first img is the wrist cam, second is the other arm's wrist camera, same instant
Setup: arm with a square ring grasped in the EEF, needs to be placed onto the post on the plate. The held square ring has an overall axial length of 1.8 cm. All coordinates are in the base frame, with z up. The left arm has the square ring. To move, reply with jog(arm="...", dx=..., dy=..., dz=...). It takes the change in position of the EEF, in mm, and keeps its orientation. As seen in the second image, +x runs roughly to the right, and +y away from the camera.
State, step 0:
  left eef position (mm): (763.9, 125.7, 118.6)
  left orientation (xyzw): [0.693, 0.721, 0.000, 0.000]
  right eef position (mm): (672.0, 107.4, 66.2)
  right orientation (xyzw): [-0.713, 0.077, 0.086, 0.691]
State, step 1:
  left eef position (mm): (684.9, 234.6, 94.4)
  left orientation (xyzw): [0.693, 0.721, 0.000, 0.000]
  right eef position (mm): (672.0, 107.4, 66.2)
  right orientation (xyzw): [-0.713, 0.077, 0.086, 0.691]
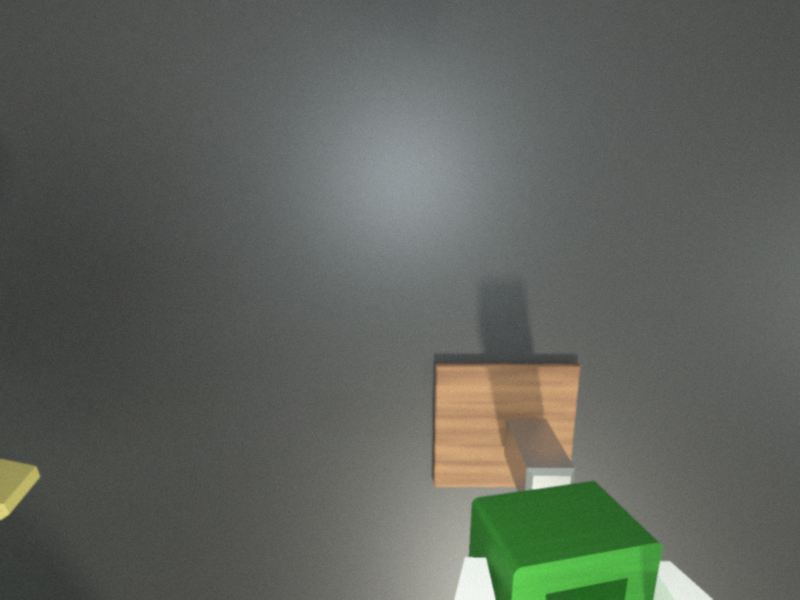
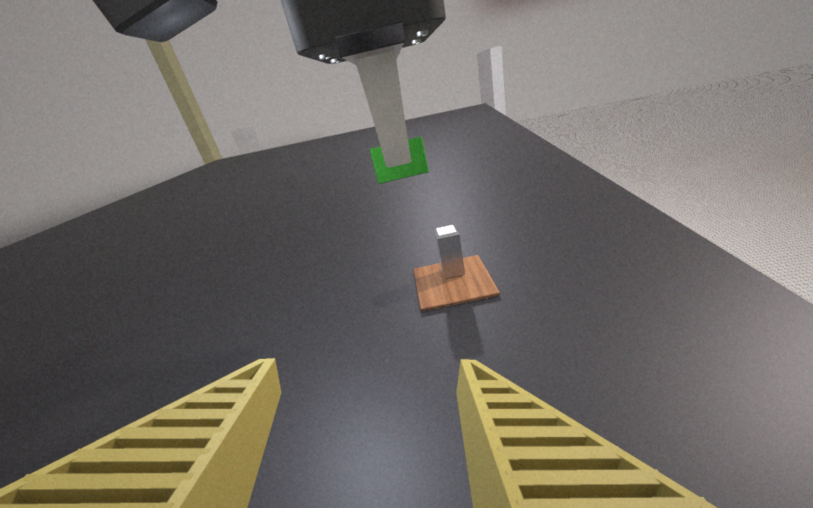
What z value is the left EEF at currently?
94.4
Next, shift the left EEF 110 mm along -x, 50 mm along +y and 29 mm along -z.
jog(arm="left", dx=-110.0, dy=50.0, dz=-29.0)
